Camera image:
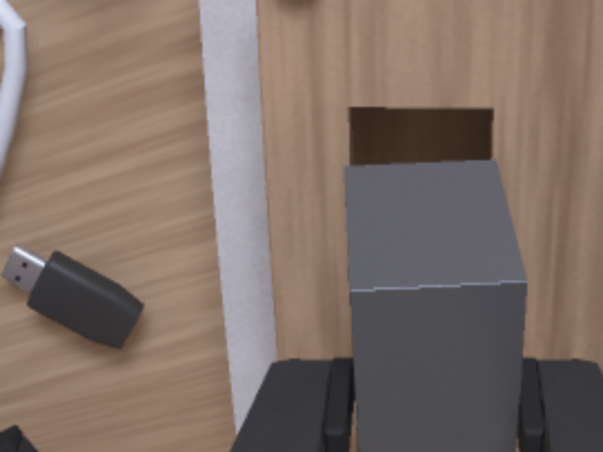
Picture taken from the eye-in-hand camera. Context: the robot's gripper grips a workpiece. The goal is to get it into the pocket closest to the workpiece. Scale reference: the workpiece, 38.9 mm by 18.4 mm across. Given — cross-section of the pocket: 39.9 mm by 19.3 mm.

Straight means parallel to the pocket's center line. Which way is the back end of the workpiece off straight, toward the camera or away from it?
Away from the camera, by 6°.
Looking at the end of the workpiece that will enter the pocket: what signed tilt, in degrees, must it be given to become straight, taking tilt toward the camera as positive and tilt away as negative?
-6°
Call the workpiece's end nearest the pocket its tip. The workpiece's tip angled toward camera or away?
toward
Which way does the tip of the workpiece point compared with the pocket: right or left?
Left
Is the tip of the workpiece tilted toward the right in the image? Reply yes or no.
no
